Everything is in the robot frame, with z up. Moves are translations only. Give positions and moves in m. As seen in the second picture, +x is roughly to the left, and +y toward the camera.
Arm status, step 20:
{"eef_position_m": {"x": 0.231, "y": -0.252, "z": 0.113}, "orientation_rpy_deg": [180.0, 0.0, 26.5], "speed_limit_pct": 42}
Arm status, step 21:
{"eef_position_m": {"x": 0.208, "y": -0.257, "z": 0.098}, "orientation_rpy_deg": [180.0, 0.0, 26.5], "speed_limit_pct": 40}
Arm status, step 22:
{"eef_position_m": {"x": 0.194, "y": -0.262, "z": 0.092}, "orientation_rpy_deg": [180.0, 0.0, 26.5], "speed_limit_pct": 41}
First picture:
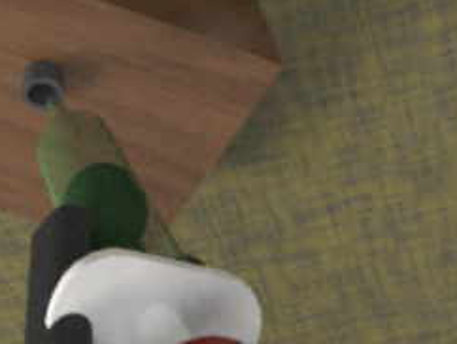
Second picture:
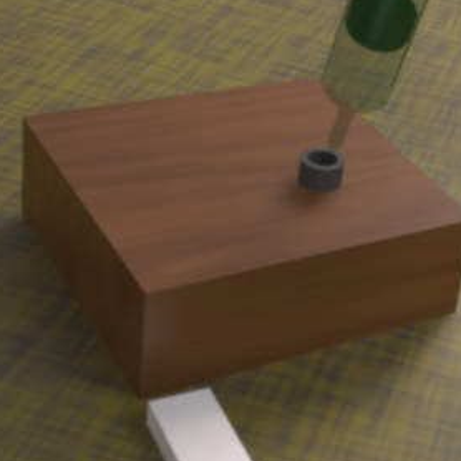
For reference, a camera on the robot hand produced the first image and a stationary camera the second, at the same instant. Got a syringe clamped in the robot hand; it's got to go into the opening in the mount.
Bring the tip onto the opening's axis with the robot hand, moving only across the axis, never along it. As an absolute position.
{"x": 0.197, "y": -0.267, "z": 0.092}
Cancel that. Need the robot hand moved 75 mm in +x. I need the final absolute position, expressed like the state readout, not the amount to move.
{"x": 0.269, "y": -0.262, "z": 0.092}
